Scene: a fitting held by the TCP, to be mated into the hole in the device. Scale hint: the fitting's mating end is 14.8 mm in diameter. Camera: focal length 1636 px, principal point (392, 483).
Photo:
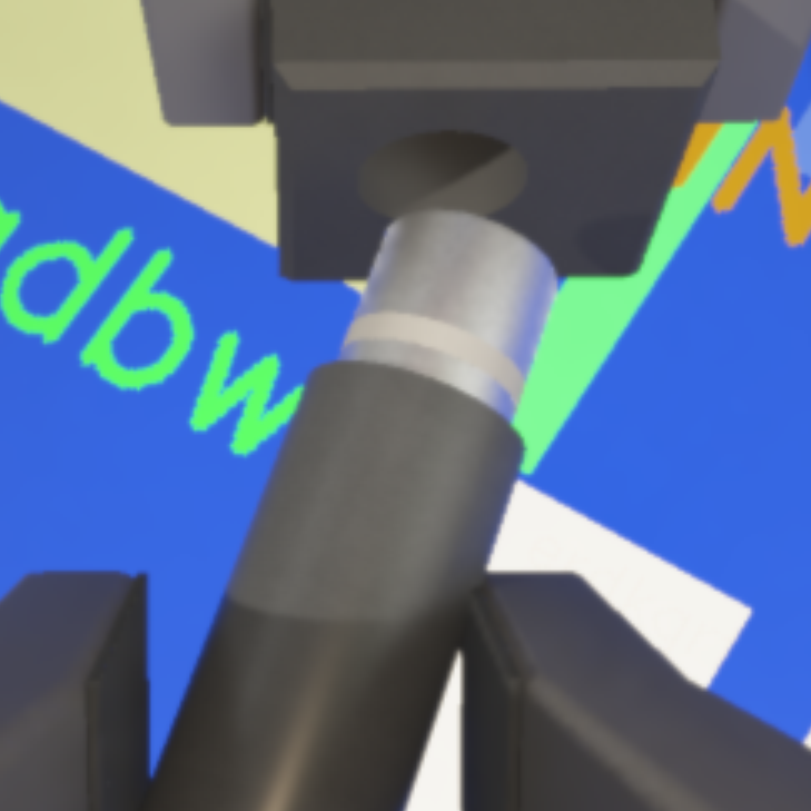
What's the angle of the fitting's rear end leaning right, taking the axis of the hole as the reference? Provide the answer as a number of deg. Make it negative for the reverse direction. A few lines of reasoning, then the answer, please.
Tip at (473, 257)
30 mm back along its center line: (352, 591)
If it were straight, that would be at (497, 607)
The difference has a component of 144.3 px left
At about 13.19 px/mm, that's 144.3 / 13.19 = 10.9 mm
Its rear end leans asin(10.9 / 30) = 21° that way, so its tip points right
Final answer: -21
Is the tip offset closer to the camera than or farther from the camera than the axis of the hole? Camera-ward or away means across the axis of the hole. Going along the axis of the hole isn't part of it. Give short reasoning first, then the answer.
Tip at (473, 257), hole at (441, 179)
Gap along the axis ≈ 10.6 mm
Pushed straight in, it lands at (465, 147)
Its miss has a component of 30.5 px closer to the camera
Scale that way ≈ 6.38 px/mm
Offset = 30.5 / 6.38 = 4.8 mm
Final answer: closer
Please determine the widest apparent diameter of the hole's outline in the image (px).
172 px
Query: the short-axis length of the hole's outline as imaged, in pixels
93 px
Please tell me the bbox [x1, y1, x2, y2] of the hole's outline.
[356, 131, 528, 224]
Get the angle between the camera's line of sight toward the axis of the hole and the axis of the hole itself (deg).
58°
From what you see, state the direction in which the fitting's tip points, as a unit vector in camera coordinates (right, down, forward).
[0.32, -0.89, 0.31]
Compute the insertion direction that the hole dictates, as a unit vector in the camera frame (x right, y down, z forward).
[-0.04, -0.93, 0.37]
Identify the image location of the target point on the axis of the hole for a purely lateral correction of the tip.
(448, 287)
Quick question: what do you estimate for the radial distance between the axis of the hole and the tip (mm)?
5.3 mm
